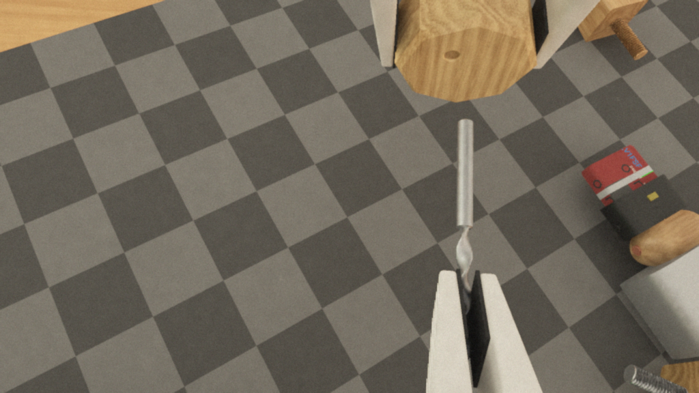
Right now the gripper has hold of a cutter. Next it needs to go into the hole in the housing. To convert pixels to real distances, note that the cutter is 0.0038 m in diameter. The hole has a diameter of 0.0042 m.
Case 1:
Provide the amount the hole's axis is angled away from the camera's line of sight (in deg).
54
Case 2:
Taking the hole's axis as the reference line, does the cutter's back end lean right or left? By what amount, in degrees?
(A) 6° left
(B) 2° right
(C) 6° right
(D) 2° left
D
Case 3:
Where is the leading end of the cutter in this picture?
(465, 121)
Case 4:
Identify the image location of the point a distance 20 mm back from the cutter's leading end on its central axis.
(464, 198)
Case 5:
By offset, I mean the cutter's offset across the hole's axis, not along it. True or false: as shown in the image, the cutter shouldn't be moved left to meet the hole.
False
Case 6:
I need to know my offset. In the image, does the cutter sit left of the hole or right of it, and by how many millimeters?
Right of it, 2.8 mm
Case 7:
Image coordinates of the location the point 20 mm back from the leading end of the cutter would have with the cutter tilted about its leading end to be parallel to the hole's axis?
(468, 198)
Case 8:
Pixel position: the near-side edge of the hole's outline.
(451, 51)
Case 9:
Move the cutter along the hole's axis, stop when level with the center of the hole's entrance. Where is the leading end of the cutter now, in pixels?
(462, 42)
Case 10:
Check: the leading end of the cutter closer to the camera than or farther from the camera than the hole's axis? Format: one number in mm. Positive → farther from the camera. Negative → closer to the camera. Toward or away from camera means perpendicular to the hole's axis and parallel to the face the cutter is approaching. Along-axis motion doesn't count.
-5.6
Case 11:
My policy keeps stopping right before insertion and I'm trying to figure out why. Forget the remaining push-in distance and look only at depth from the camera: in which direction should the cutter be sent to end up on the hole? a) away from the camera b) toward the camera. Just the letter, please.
a
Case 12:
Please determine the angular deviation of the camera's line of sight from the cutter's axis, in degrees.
61
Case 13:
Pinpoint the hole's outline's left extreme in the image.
(444, 56)
